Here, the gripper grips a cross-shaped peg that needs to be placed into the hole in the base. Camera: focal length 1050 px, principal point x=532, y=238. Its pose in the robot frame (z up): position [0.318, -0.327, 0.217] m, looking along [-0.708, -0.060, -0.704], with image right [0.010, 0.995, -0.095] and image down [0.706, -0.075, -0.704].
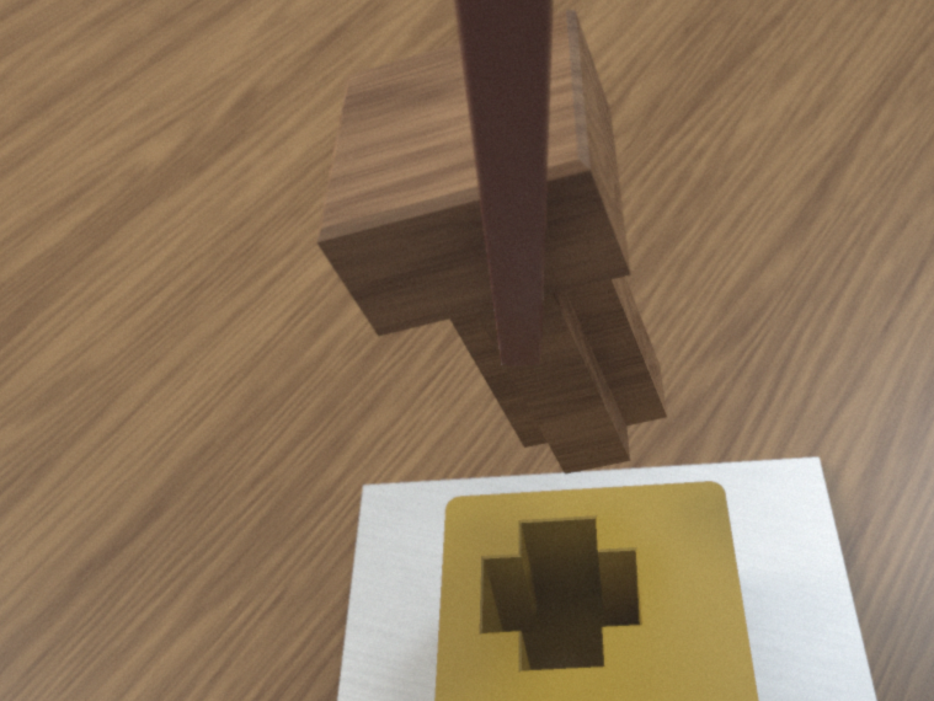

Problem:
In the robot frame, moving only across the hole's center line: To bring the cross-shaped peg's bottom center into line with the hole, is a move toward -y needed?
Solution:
Yes
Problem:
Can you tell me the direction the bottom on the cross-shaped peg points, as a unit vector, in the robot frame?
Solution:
[0.02, 0.22, -0.97]
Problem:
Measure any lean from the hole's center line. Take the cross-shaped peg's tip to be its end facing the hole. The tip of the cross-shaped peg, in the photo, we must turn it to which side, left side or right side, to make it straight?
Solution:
left
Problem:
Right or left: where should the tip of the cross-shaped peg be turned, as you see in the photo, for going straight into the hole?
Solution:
left
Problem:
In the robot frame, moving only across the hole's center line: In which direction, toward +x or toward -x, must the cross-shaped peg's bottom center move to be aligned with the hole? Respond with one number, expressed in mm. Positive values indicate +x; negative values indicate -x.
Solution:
17.1
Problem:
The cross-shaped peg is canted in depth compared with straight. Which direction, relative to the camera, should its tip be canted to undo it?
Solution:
Away from the camera
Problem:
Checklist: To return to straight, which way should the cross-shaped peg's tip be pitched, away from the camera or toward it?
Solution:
The tip should be pitched 2° away from the camera.
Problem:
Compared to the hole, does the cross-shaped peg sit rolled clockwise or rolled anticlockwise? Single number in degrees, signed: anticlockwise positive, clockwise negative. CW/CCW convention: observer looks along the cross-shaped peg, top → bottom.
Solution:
1
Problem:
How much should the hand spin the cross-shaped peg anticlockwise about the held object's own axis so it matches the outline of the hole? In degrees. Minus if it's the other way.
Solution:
-1
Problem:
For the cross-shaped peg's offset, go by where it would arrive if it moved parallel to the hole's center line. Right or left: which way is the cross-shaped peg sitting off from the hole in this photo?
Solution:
right
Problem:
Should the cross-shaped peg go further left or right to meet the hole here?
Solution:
left
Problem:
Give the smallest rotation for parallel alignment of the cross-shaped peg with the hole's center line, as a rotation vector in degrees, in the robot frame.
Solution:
[-13, 1, 0]
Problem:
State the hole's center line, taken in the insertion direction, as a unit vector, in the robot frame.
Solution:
[0.00, 0.00, -1.00]
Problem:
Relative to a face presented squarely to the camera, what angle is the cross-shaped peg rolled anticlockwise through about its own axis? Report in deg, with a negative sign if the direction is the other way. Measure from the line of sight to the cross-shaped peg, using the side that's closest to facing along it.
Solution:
-17
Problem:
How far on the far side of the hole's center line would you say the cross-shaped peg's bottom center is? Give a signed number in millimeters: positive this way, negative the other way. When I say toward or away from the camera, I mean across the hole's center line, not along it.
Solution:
16.5
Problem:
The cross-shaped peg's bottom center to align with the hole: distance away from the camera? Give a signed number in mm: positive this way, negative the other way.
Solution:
-16.5
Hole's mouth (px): x=560, y=589
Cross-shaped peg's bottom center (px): x=592, y=406
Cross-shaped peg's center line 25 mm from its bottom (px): x=542, y=301
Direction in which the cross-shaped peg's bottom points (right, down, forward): [0.32, 0.69, 0.66]
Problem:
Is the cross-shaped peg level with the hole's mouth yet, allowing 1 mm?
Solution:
No
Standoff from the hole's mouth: 25.3 mm
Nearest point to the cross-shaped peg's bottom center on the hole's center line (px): x=546, y=507
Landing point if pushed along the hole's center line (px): x=600, y=493
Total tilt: 13°
